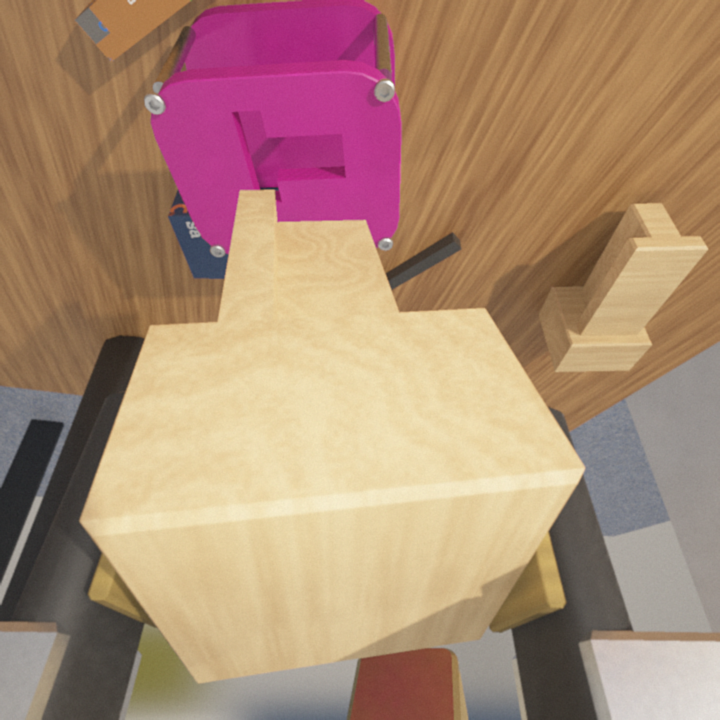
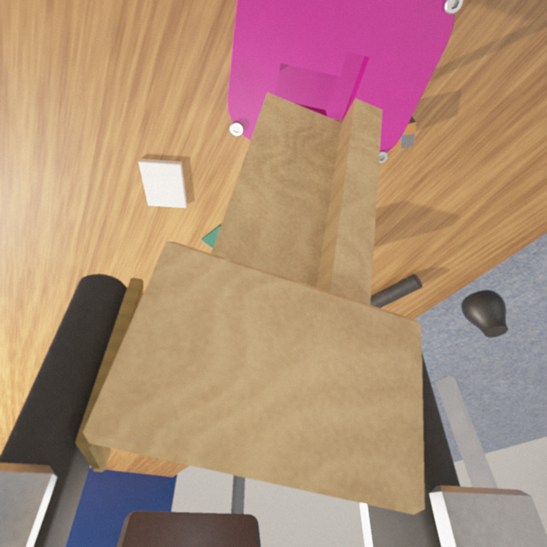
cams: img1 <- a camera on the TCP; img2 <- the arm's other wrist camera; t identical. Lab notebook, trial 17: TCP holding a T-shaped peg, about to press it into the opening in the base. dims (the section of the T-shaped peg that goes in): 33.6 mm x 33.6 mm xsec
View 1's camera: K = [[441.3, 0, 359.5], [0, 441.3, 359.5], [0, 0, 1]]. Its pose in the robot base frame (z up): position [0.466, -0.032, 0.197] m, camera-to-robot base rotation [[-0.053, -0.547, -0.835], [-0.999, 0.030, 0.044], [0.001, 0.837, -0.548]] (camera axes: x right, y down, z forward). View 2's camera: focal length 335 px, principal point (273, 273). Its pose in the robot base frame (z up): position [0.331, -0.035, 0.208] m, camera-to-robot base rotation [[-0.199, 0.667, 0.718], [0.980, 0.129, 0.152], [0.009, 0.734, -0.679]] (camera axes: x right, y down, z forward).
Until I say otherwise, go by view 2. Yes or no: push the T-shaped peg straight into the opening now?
No. Swing the T-shaped peg's tail end 15° right and 9° to the near side, pivoting on its tip. Twist it 6° counterclockwise, as seen from its tail end. Move the T-shaped peg 5.2 mm right and 4.5 mm to the far side. Then guide it straight in.
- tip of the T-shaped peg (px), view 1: (307, 246)
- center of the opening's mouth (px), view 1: (294, 159)
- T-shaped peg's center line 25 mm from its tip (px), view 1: (312, 291)
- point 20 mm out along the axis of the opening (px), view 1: (289, 196)
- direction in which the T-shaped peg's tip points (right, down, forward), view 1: [-0.14, -0.65, 0.75]
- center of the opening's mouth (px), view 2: (315, 93)
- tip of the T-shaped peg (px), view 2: (309, 131)
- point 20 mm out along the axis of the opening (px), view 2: (320, 112)
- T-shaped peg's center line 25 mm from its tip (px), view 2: (297, 185)
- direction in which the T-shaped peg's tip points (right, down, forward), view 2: [0.20, -0.85, 0.48]
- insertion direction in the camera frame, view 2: [-0.01, -0.73, 0.68]
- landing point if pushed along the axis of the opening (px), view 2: (301, 86)
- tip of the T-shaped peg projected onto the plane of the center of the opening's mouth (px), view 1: (314, 162)

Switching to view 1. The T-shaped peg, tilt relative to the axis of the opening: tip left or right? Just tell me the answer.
left

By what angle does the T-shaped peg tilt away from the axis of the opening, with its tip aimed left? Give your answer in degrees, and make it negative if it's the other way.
5
